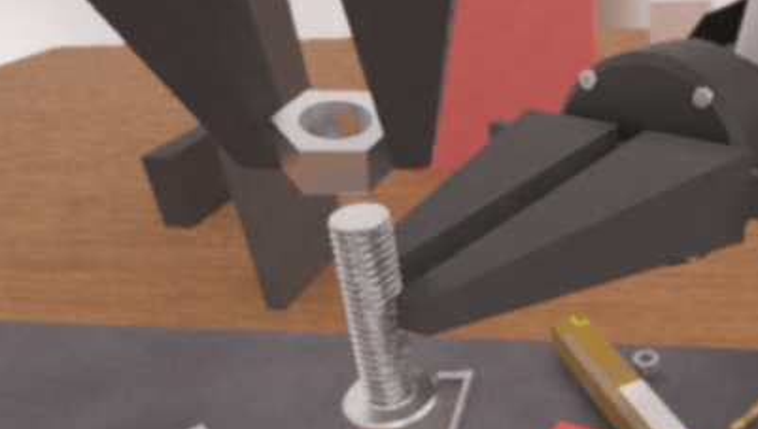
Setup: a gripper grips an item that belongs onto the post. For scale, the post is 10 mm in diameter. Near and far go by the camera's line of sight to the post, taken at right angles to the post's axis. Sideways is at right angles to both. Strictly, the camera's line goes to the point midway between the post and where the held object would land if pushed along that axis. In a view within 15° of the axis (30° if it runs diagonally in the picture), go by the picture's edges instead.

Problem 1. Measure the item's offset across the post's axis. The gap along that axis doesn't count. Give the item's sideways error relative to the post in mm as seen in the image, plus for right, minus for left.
-2 mm

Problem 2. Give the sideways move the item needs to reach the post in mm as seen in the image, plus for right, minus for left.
+2 mm

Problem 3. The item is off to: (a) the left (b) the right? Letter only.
a

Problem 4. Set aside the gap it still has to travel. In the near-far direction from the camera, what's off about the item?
It's too far from the camera.

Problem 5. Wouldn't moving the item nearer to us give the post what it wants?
Yes

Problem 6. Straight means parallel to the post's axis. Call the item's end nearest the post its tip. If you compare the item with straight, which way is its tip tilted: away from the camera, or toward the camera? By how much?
Away from the camera, 13.9 degrees

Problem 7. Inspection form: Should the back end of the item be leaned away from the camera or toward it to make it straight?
The back end should be leaned 13.9° away from the camera.

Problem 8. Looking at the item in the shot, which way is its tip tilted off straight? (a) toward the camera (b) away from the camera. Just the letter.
b

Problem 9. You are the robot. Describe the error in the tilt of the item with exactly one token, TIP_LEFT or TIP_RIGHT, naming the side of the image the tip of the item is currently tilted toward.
TIP_LEFT

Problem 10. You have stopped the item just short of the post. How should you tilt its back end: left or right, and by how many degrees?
Left, 4.5°
